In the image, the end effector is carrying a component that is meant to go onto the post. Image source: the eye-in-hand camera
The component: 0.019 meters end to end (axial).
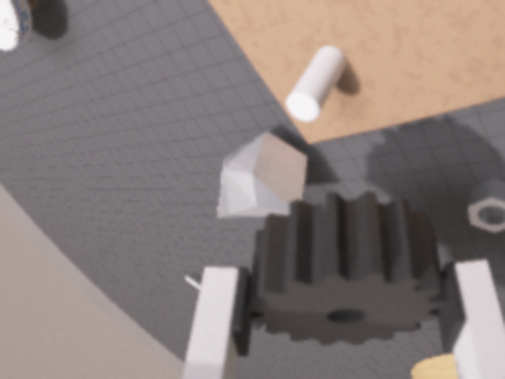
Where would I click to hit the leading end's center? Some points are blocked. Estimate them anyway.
(344, 242)
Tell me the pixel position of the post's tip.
(302, 108)
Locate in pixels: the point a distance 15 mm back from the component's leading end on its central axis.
(346, 298)
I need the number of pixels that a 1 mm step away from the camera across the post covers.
2.8
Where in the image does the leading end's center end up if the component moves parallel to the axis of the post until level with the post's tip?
(370, 180)
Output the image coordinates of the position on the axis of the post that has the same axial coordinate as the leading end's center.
(265, 167)
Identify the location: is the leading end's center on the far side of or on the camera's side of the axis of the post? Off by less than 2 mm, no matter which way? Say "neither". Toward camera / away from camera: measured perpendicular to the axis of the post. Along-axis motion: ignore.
Far side
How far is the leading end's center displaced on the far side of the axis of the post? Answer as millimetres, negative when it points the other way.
14
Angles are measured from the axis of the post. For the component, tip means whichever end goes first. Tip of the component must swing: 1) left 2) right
2
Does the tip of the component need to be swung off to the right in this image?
Yes.
